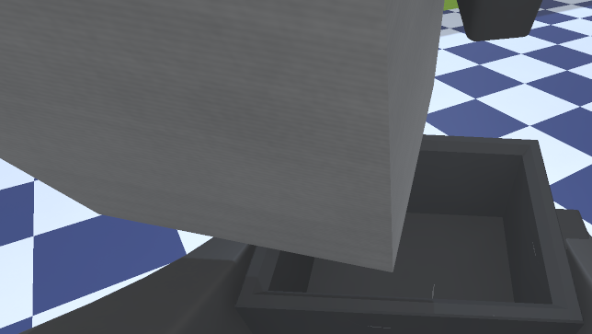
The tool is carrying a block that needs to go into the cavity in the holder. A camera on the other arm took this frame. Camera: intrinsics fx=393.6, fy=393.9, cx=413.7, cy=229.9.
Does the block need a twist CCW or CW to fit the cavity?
It needs an 8° twist CCW.
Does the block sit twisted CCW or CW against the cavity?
It sits twisted 8° CW.
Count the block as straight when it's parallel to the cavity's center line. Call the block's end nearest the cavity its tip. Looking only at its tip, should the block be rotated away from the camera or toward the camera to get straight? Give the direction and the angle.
Toward the camera, 18°
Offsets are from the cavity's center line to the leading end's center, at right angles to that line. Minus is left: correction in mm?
25.9 mm
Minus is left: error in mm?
-25.9 mm
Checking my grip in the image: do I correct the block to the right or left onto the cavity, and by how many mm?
Right, 25.9 mm
